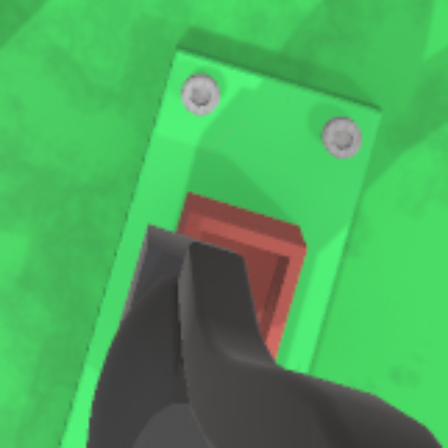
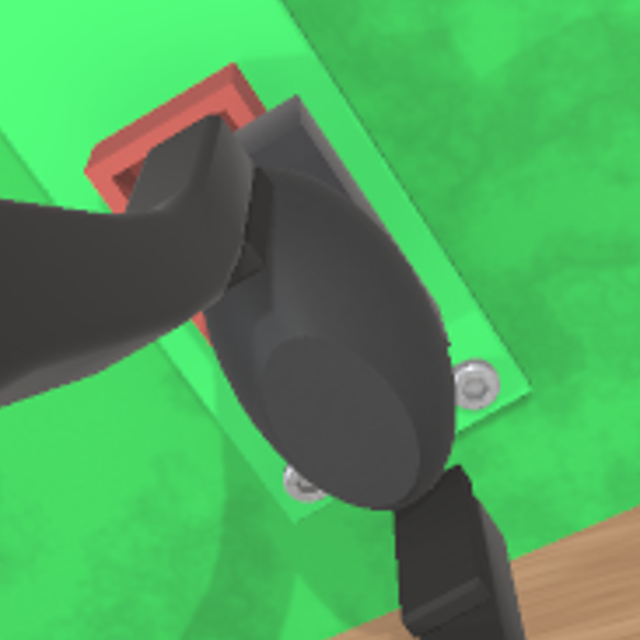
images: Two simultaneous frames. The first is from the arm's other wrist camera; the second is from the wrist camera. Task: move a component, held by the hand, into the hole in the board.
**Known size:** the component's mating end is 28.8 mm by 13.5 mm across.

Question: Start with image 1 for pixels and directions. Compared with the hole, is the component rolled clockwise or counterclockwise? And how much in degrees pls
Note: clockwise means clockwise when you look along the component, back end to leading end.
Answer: 0 degrees
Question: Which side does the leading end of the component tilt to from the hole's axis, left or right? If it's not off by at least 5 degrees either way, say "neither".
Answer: neither
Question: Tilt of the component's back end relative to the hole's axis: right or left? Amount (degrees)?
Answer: 0 degrees
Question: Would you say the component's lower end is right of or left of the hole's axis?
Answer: left
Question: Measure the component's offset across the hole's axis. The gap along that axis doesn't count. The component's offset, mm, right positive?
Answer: -7.7 mm
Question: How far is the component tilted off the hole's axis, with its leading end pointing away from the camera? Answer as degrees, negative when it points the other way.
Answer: 2
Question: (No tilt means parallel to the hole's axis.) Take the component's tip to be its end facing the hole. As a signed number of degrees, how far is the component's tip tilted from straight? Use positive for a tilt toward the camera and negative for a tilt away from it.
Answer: -2°
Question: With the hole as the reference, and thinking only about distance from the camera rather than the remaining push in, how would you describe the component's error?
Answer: Closer to the camera than the target
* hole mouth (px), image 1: (216, 339)
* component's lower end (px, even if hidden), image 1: (163, 330)
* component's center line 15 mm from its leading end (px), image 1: (165, 384)
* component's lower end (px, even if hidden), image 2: (314, 229)
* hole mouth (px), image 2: (244, 252)
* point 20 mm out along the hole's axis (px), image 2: (238, 343)
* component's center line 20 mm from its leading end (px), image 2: (327, 324)
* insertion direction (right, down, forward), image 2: [-0.07, -0.29, 0.96]
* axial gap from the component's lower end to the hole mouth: 3.2 mm
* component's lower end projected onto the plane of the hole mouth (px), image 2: (313, 217)
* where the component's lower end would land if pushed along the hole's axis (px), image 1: (163, 319)
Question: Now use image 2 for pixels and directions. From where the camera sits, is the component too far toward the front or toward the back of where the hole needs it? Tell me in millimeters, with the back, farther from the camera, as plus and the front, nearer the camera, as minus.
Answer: -4.1 mm
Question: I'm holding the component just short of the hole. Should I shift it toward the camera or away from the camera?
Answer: I should shift it away from the camera.
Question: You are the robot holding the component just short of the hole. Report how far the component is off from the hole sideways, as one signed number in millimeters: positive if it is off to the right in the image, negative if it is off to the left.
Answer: +7.5 mm
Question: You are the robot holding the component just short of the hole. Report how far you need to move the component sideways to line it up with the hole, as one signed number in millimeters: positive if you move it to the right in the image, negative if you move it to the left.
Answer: -7.5 mm
